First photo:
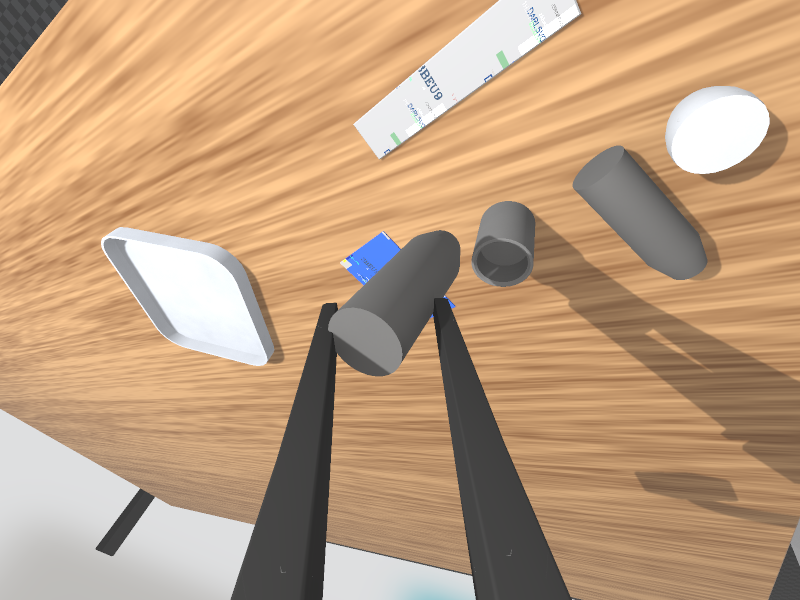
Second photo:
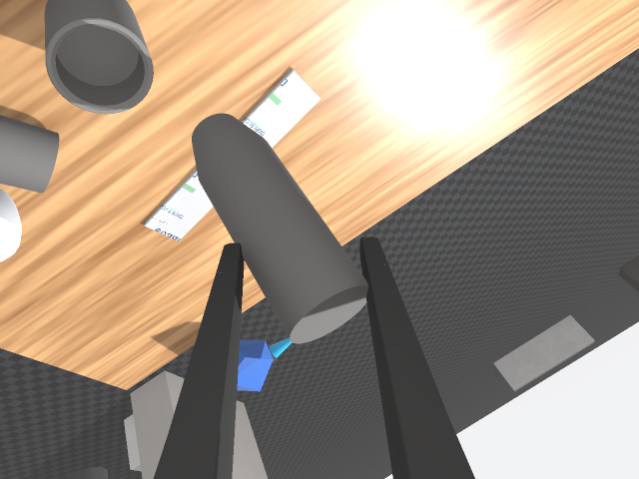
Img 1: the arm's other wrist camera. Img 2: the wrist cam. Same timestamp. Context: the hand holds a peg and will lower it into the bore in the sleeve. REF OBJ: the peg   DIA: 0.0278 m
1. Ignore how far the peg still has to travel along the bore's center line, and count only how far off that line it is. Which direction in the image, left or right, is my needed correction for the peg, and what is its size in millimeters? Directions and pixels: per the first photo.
Right, 32.5 mm
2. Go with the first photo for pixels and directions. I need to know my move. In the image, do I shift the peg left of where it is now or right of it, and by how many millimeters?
Right of it, 32.5 mm
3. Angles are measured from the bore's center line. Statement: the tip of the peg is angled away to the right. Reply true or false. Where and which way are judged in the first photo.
true
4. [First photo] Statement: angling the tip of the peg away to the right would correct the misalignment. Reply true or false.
false
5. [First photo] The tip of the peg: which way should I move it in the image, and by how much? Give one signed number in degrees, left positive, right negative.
8°
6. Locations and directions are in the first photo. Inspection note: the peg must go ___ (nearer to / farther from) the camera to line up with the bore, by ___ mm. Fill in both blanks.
Farther from, 19.2 mm
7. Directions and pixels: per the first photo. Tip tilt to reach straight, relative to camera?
10° toward the camera.
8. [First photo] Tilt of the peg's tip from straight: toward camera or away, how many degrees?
Away, 10°
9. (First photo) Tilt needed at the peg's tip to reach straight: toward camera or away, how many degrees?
Toward, 10°
